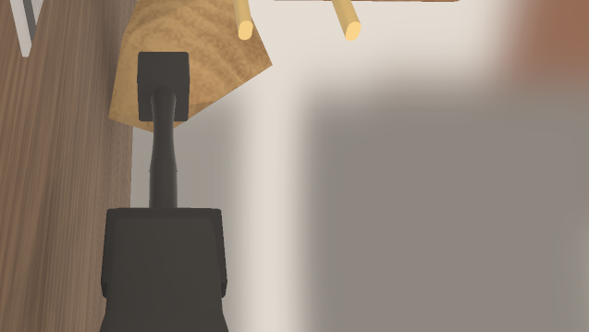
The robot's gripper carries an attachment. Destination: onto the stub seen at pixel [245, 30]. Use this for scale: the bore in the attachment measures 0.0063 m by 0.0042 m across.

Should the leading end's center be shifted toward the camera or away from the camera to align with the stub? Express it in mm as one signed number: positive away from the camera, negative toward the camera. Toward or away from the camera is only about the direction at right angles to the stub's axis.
-11
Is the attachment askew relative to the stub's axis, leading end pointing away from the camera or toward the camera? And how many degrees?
Toward, 3°
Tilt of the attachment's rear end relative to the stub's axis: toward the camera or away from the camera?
Away
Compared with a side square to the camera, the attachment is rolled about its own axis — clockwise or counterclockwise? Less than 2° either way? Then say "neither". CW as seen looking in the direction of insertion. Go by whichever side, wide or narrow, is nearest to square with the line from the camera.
neither
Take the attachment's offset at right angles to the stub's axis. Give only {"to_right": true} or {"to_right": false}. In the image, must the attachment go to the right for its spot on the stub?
{"to_right": true}
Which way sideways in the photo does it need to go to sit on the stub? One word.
right
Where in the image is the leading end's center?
(163, 74)
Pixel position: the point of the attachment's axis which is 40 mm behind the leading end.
(163, 176)
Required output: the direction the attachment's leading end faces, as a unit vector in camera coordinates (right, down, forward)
[-0.01, -0.81, 0.59]
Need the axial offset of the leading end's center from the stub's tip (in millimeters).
1 mm
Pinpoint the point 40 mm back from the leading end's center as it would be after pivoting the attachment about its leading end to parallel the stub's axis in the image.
(163, 170)
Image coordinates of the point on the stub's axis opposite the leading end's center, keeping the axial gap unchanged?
(245, 32)
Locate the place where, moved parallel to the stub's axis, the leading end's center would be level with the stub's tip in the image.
(163, 72)
